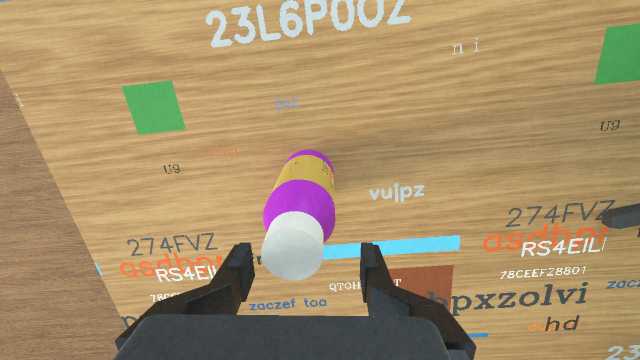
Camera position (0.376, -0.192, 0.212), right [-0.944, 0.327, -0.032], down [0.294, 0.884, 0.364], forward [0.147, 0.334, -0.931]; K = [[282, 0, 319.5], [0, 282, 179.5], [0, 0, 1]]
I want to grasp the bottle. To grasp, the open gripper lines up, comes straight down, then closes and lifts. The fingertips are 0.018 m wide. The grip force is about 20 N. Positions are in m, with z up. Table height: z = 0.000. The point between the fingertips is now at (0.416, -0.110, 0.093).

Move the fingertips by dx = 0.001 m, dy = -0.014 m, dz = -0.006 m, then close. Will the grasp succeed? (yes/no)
yes

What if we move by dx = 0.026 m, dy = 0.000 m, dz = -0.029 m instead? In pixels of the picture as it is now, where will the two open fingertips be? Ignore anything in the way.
(227, 241) and (315, 241)

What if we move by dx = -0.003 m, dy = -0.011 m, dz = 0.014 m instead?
(242, 258) and (363, 258)

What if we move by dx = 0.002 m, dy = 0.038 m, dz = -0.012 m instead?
(280, 297) and (372, 298)
